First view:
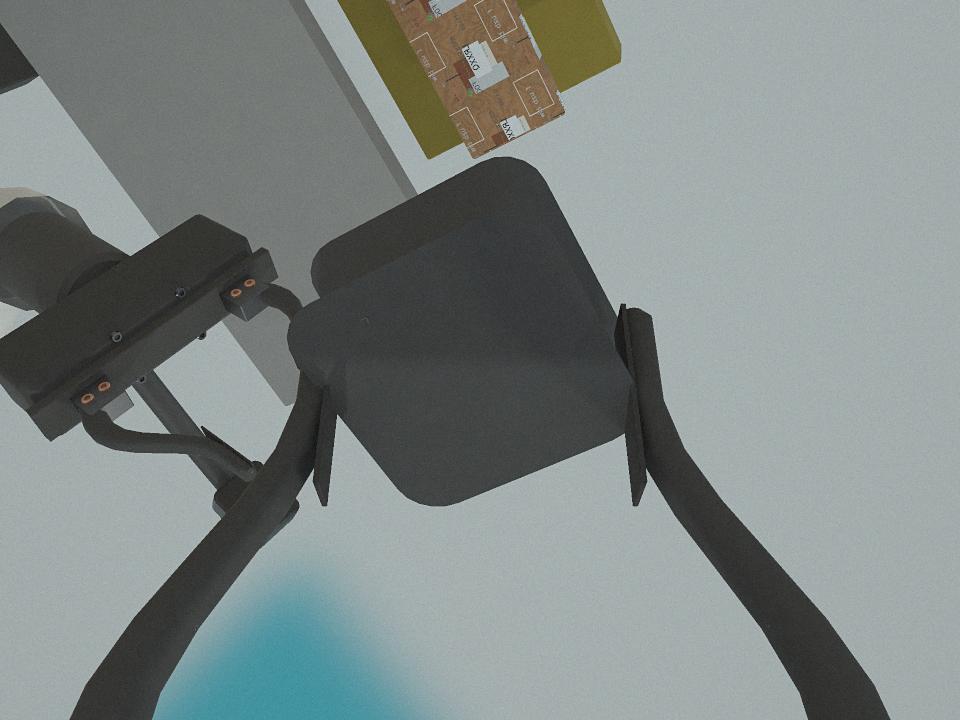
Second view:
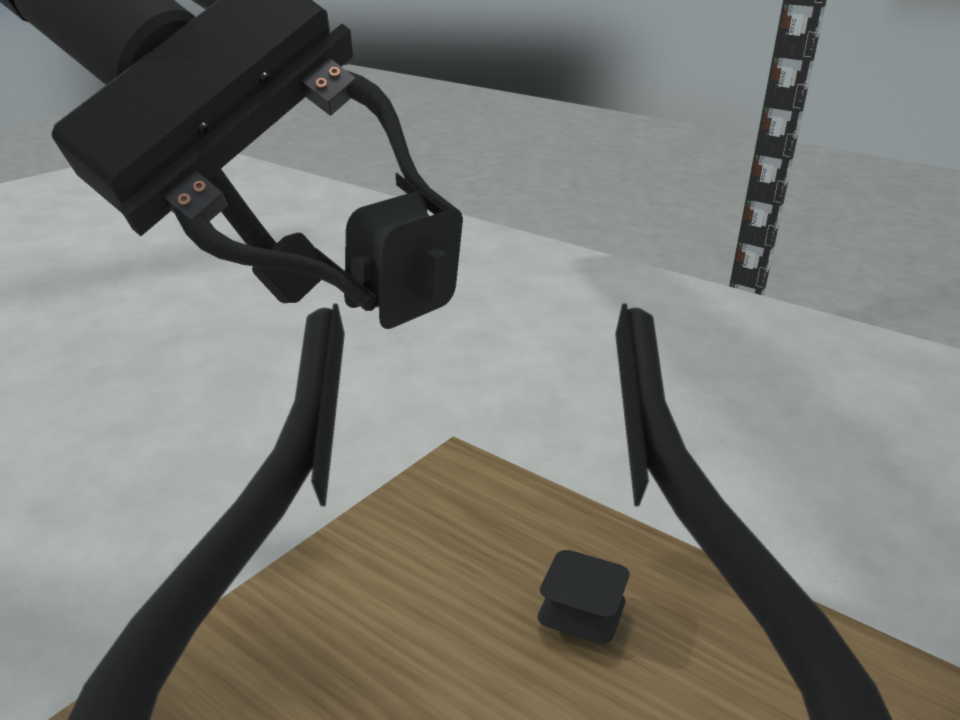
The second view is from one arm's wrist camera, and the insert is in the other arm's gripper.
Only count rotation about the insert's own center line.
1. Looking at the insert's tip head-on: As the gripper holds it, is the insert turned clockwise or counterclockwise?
Clockwise
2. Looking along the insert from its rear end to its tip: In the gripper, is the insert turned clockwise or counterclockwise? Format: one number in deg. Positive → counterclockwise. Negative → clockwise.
+29
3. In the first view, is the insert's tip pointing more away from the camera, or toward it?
Away
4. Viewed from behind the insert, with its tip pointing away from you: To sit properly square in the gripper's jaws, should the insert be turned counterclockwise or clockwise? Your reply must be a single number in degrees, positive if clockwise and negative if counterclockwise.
+29
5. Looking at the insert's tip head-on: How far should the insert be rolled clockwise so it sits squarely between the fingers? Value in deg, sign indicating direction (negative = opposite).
-29
